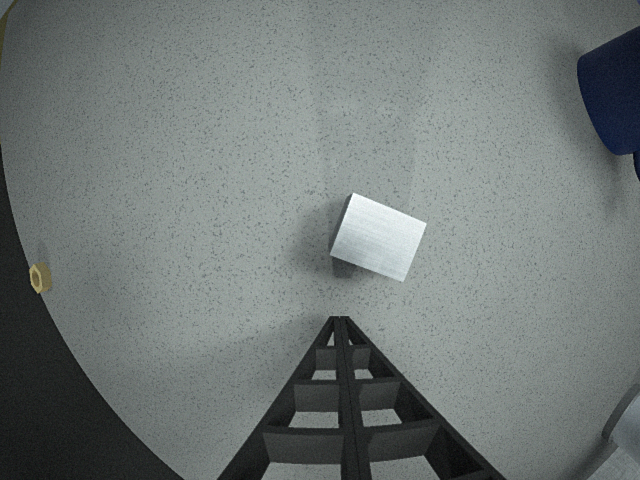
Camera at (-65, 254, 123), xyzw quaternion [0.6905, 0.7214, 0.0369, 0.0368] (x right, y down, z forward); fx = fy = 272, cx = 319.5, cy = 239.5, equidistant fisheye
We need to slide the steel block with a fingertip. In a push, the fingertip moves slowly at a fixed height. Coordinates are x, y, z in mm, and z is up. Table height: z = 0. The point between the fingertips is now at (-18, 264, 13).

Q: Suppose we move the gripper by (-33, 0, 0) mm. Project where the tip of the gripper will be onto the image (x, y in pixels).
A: (342, 247)

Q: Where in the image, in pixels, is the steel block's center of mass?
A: (373, 235)

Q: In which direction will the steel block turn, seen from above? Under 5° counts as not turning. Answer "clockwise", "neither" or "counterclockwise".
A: clockwise
